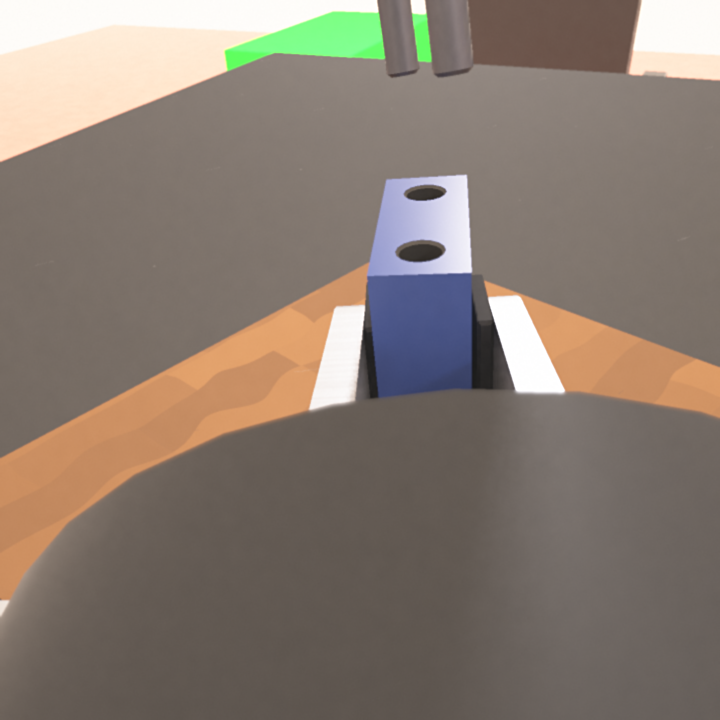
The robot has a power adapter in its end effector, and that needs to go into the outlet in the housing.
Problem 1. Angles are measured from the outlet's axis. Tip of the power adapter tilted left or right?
Right
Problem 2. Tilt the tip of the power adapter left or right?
Left
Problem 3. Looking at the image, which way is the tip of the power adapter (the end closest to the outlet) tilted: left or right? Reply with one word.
right
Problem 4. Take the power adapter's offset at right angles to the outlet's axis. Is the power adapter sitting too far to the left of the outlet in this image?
No
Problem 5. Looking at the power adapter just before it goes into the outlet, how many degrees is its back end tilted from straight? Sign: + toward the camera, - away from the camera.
-10°
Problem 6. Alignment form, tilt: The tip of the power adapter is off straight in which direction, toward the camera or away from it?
The tip is off straight by 10° toward the camera.
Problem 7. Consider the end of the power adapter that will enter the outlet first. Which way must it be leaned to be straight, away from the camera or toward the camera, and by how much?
Away from the camera, 10°
